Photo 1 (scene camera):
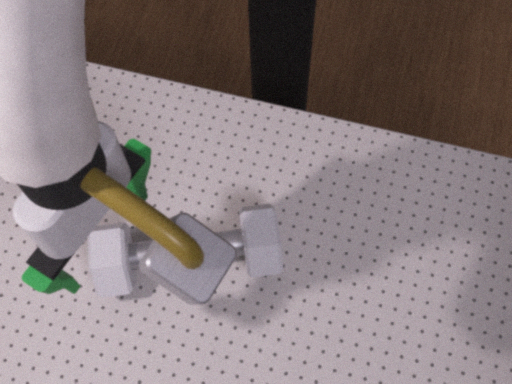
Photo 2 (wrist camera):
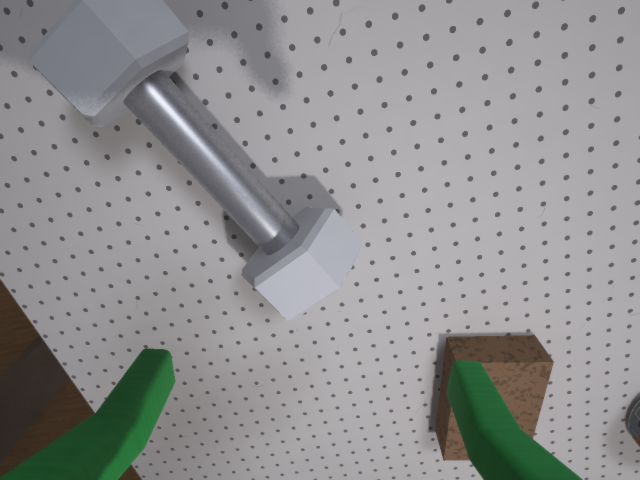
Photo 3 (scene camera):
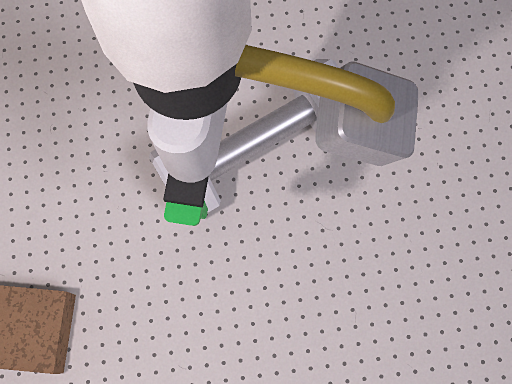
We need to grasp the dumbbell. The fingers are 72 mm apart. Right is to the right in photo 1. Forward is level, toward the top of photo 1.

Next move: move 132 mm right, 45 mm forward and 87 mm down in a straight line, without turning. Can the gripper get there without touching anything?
Yes.
